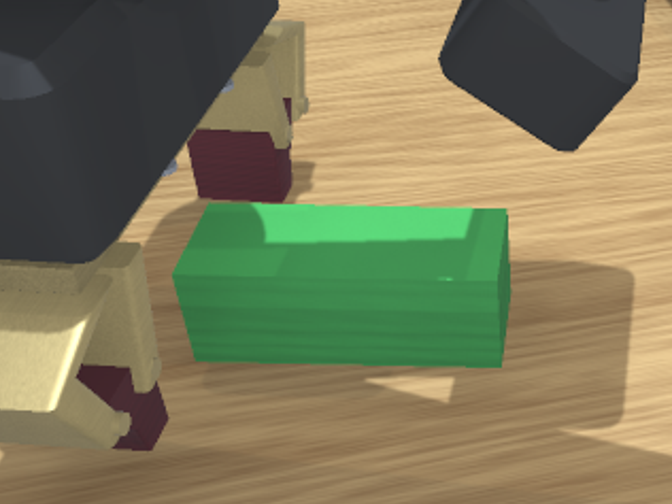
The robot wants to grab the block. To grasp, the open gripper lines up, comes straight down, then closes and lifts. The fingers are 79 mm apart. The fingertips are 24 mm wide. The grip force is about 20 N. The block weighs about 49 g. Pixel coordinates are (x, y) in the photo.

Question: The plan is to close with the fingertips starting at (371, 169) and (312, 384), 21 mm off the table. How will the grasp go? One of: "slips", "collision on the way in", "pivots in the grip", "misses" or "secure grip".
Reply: secure grip
